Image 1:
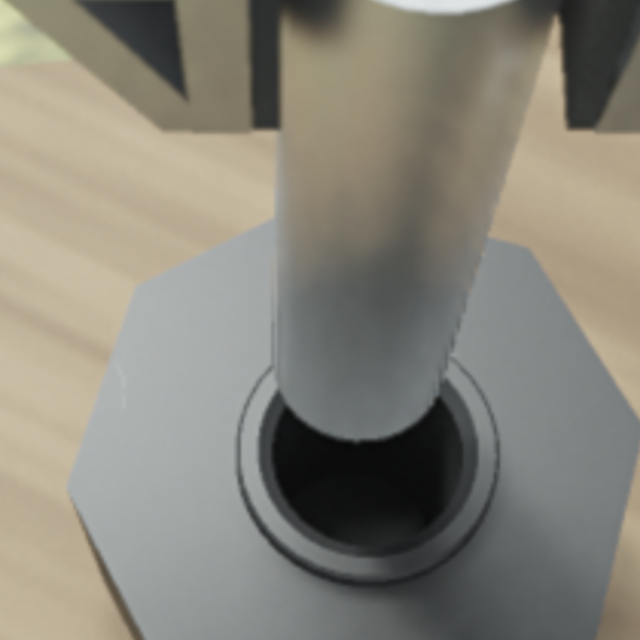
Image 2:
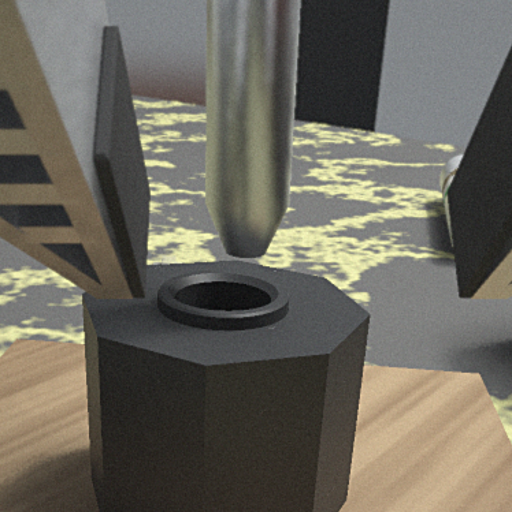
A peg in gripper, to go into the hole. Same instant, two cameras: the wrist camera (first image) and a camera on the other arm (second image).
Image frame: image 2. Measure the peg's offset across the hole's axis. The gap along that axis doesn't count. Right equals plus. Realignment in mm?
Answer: -4 mm
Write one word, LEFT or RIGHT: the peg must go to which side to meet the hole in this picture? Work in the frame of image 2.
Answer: LEFT
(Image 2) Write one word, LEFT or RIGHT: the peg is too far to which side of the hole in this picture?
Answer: RIGHT
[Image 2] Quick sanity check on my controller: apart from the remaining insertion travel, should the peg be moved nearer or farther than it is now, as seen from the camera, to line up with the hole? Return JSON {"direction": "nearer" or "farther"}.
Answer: {"direction": "nearer"}
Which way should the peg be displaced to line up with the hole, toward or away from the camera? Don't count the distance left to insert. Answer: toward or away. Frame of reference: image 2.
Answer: toward
